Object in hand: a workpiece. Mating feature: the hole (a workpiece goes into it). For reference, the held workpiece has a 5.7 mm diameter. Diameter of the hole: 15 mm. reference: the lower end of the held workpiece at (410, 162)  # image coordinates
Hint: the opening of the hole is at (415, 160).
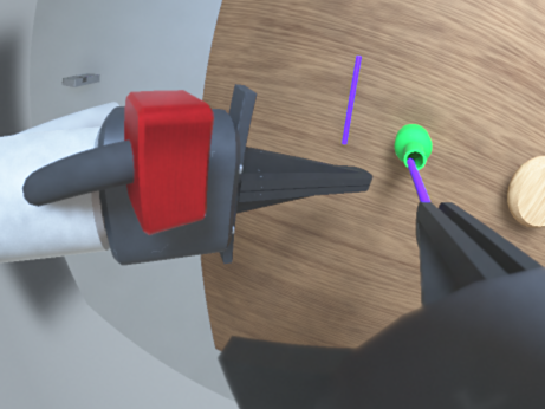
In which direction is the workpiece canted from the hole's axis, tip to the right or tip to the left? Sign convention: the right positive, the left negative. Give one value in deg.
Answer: -6
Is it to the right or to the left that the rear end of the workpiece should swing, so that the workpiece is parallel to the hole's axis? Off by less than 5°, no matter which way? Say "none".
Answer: Left
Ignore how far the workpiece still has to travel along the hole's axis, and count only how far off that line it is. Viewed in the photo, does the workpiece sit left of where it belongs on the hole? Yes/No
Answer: Yes
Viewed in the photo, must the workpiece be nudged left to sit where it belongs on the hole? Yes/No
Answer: No
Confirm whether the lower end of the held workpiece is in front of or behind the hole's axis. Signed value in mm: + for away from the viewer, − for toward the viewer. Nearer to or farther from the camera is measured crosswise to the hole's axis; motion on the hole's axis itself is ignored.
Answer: -4
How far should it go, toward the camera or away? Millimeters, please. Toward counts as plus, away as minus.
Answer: -4 mm
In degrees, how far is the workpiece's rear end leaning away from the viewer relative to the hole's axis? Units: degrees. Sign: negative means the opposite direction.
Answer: 4
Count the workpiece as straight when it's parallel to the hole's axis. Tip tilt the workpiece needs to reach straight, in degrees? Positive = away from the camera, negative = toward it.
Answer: +4°
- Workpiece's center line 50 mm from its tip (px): (421, 191)
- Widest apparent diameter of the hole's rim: 18 px
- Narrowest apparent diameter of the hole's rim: 17 px
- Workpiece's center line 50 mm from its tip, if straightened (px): (411, 186)
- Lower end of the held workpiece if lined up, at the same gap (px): (415, 167)
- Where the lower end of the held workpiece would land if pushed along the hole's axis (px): (409, 155)
